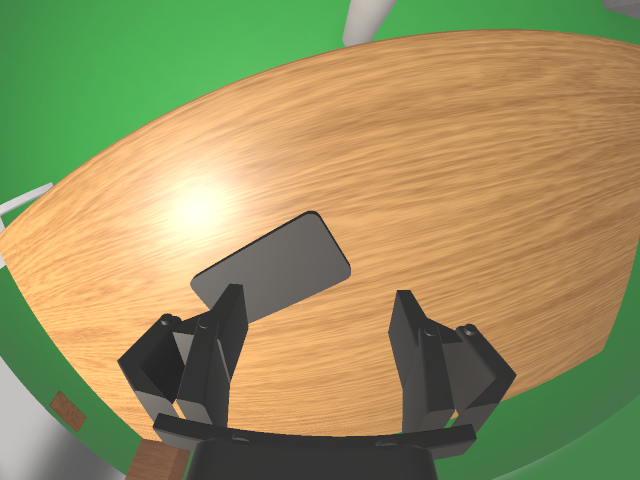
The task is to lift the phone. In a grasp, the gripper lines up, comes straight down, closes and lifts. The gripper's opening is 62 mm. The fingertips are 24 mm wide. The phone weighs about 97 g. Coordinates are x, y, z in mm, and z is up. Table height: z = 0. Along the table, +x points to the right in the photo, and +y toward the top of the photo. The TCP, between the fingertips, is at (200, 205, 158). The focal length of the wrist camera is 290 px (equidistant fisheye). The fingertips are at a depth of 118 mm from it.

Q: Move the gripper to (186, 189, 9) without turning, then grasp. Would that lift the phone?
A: No

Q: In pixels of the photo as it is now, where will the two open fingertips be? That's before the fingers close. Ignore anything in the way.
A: (272, 220) and (341, 222)

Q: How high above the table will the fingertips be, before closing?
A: 9 mm

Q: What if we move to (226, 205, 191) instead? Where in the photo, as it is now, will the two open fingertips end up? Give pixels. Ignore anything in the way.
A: (298, 373) and (475, 366)

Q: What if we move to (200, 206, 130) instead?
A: (258, 272) and (381, 276)

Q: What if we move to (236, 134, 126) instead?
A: (326, 365) and (418, 363)

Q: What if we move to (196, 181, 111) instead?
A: (261, 292) and (364, 296)

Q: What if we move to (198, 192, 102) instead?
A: (265, 269) and (367, 273)

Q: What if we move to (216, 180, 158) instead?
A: (286, 350) and (416, 351)

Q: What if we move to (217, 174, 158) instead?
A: (289, 358) and (415, 359)

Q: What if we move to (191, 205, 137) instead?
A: (237, 281) and (364, 286)
